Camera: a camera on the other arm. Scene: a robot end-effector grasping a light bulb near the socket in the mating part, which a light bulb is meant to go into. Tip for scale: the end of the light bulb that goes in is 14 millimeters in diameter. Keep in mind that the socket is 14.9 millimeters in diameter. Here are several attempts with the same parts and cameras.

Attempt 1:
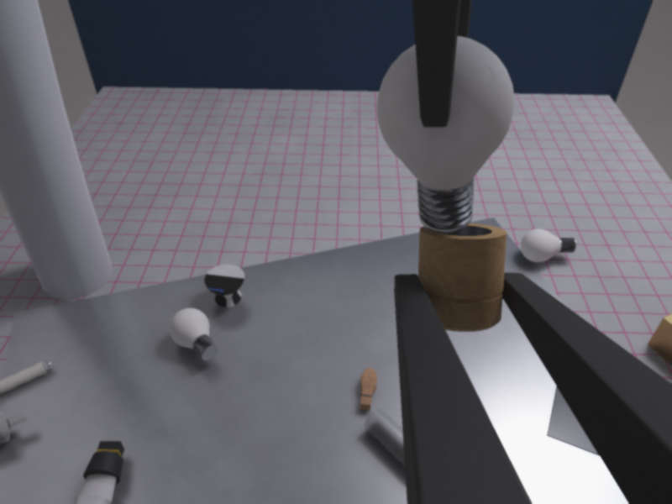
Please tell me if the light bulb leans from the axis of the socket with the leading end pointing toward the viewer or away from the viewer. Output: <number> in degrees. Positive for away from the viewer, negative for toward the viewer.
31
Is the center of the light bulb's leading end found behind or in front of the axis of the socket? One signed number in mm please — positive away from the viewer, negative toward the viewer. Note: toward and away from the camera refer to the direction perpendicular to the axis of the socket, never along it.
0.4
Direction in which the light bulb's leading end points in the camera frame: [0.15, 0.72, 0.68]

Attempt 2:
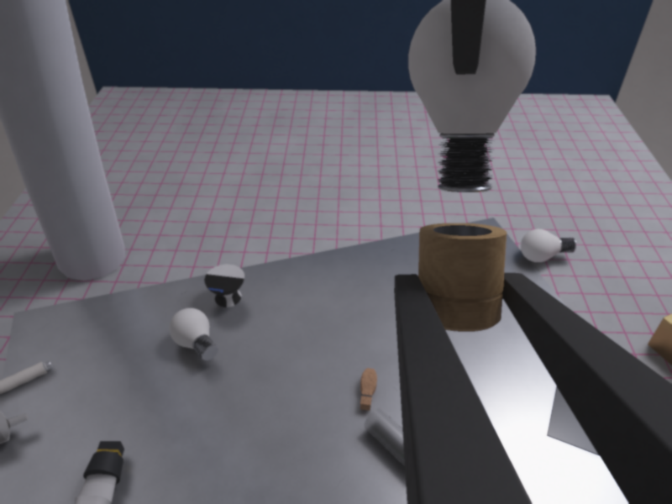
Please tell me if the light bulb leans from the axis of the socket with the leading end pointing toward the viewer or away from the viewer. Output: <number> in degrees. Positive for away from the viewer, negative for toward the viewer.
0
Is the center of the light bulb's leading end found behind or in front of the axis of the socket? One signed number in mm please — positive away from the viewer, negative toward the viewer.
0.0
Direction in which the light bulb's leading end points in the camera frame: [0.01, 0.97, 0.23]

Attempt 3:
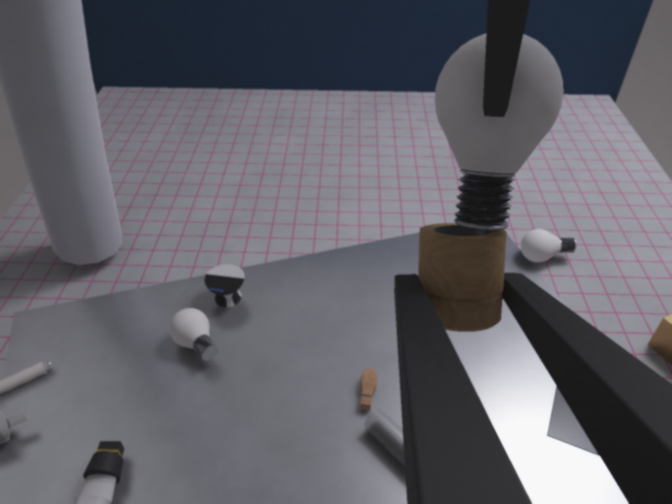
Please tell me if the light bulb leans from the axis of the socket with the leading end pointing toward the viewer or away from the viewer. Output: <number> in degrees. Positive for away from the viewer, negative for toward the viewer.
0
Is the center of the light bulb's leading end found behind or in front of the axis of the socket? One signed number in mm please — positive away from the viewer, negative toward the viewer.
-0.4
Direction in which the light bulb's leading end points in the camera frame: [-0.06, 0.97, 0.25]

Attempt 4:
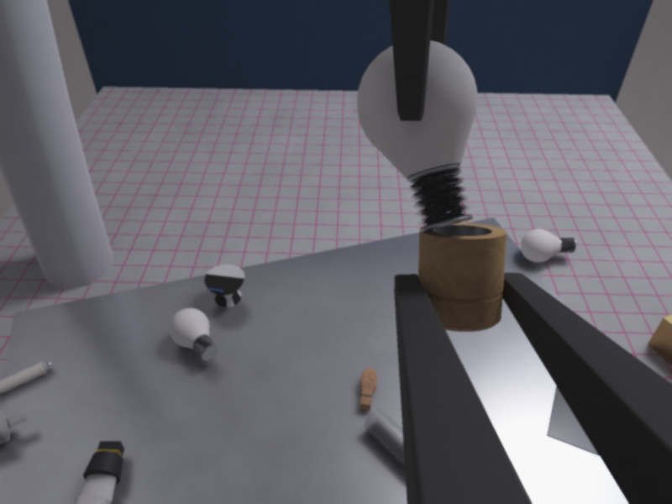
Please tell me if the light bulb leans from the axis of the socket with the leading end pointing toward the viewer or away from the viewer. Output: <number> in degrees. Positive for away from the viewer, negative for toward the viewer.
-11
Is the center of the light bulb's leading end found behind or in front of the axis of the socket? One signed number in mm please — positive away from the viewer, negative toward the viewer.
-6.2
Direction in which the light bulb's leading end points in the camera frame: [0.24, 0.97, -0.01]

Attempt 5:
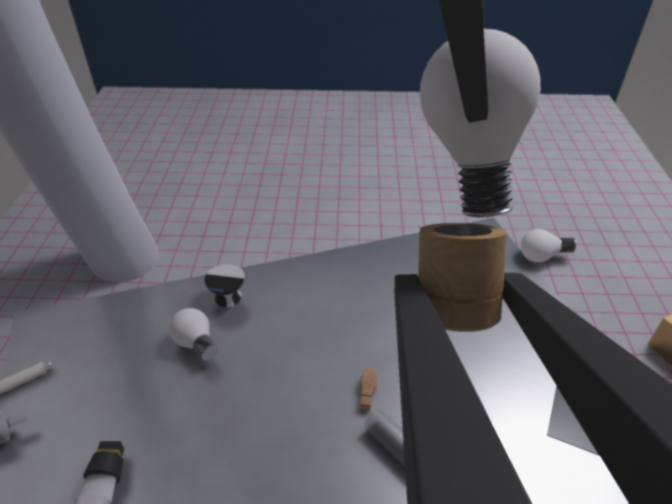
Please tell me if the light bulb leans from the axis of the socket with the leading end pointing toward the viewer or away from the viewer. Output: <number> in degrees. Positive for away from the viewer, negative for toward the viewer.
6
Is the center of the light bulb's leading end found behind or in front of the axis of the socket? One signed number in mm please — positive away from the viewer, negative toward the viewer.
10.1
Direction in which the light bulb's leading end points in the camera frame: [0.15, 0.94, 0.29]
